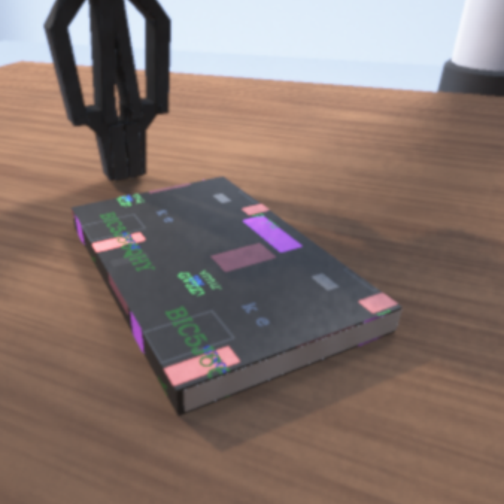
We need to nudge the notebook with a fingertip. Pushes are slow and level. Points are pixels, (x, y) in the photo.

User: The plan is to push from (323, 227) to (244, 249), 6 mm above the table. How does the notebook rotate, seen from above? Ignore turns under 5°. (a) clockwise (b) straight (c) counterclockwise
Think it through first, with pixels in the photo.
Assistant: In the photo, it goes mostly left.
The center of mass is at (207, 259).
The push's line passes through the center of mass.
Pushing left, through the center of mass, slides it with almost no turn.
Answer: b
